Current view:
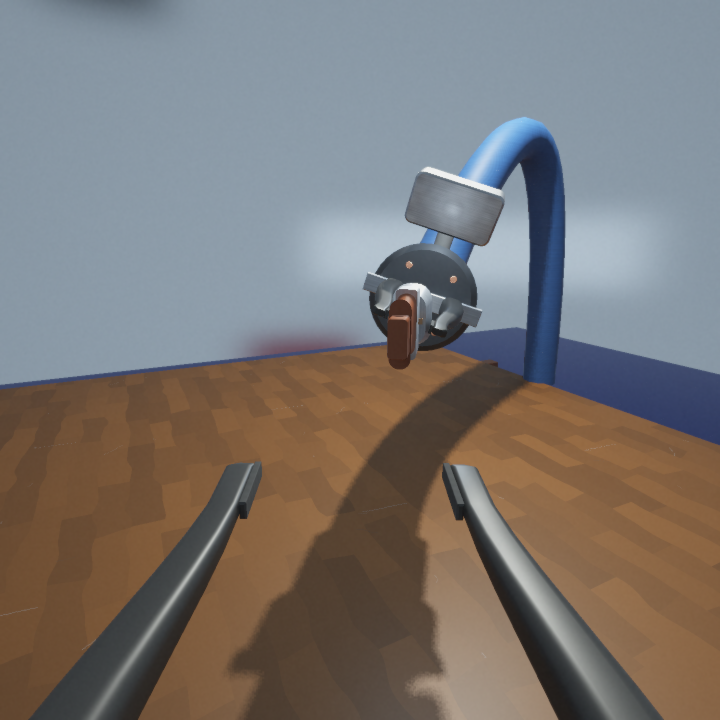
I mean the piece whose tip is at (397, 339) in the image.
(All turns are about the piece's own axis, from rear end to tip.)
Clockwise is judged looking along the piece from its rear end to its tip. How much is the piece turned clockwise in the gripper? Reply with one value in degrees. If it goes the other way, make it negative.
17

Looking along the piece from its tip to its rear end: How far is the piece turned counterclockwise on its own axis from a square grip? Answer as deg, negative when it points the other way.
17

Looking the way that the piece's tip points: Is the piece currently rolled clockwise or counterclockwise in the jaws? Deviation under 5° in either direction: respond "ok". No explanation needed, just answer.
Clockwise

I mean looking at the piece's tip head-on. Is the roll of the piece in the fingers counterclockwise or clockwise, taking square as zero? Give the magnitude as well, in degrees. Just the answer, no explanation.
Counterclockwise, 17°
